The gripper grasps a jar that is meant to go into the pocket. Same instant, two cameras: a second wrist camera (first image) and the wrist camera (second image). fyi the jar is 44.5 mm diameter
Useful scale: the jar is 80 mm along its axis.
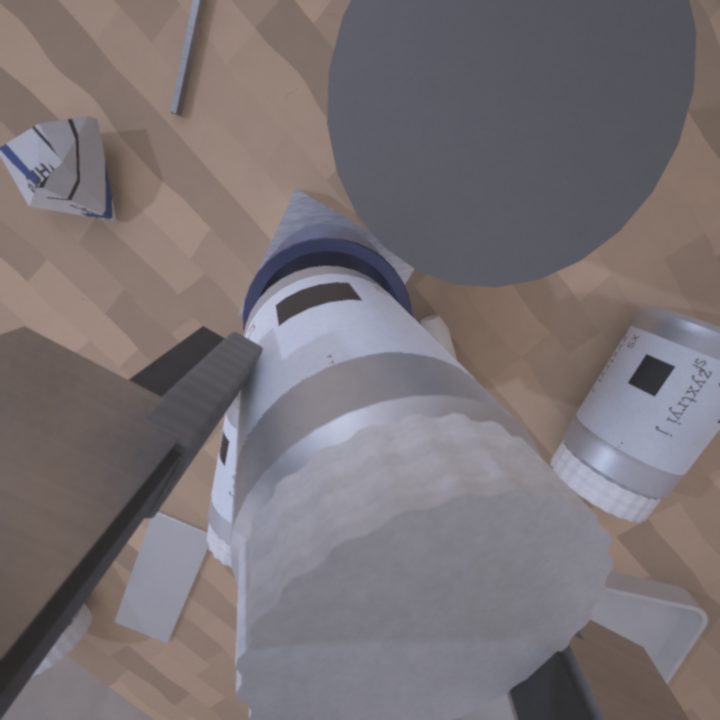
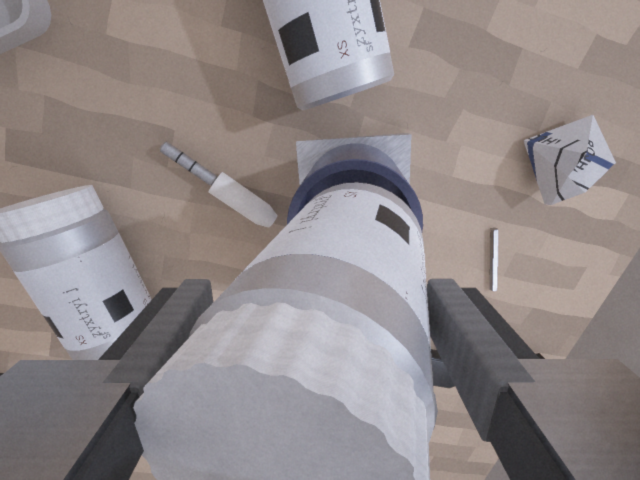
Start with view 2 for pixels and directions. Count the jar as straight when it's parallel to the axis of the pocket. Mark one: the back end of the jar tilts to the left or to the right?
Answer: left

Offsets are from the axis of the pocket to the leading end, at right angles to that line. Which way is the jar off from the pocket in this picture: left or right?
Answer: right

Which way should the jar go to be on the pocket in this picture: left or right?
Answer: left
